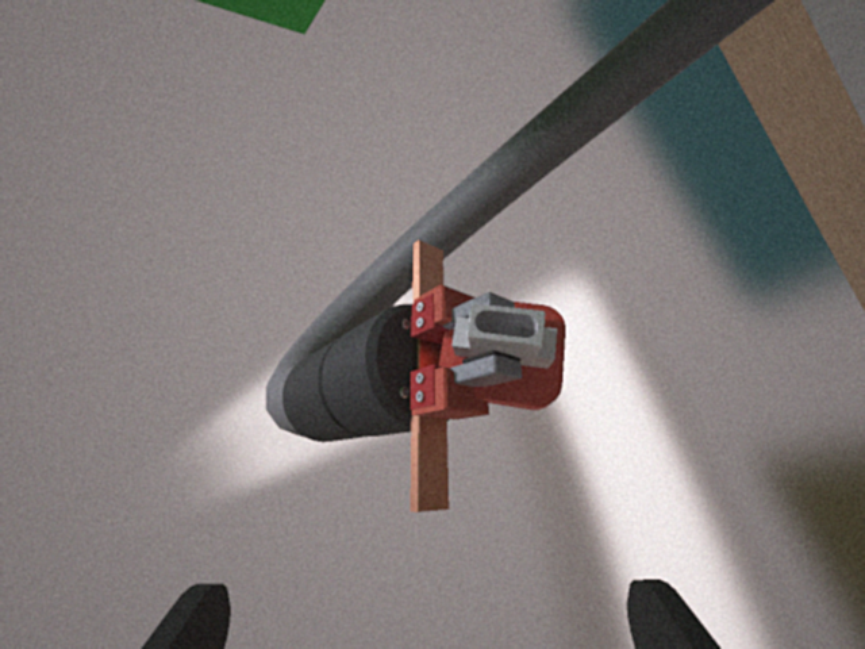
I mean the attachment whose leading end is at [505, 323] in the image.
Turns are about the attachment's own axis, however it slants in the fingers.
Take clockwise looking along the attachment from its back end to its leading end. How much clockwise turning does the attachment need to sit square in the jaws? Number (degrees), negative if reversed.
11
